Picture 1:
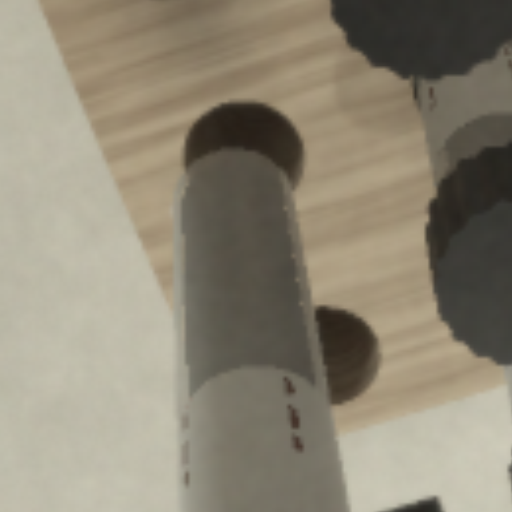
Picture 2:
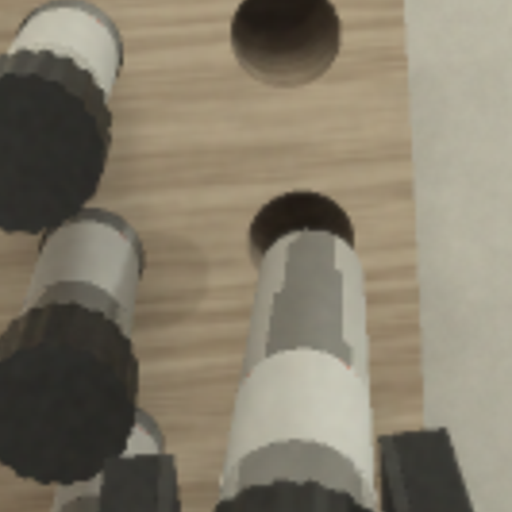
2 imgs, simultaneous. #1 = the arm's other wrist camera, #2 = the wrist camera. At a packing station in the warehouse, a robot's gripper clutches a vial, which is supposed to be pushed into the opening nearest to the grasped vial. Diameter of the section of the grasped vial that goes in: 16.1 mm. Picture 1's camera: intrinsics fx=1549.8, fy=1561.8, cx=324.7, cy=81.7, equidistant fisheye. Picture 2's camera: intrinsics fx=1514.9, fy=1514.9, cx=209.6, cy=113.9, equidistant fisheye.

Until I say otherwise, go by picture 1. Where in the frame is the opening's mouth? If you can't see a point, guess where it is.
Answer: (243, 158)
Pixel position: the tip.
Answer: (232, 201)
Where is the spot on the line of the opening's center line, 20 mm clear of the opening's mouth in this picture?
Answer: (237, 219)
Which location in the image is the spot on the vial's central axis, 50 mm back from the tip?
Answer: (253, 414)
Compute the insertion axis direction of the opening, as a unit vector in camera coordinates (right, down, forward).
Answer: [-0.01, -0.35, 0.94]
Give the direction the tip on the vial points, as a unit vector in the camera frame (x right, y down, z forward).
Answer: [-0.10, -0.37, 0.92]
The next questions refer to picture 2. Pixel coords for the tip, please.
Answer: (310, 278)
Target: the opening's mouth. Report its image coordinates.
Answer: (301, 241)
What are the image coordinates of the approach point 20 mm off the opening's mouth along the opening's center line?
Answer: (308, 284)
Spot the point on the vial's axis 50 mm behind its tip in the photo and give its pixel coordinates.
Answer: (303, 401)
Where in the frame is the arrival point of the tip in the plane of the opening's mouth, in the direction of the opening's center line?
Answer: (305, 245)
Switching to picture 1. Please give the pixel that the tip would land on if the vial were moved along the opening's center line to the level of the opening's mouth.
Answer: (238, 155)
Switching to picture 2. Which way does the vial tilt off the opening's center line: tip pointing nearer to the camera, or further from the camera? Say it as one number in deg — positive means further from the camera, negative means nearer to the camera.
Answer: 4
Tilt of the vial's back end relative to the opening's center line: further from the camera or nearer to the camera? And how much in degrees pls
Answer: nearer, 4°
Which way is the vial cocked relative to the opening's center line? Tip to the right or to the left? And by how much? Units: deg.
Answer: right, 4°
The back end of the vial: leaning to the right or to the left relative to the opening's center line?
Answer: left
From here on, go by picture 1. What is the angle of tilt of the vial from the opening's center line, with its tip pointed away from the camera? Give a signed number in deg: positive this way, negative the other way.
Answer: -1
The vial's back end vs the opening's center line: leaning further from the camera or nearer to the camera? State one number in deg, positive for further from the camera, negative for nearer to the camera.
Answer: 1
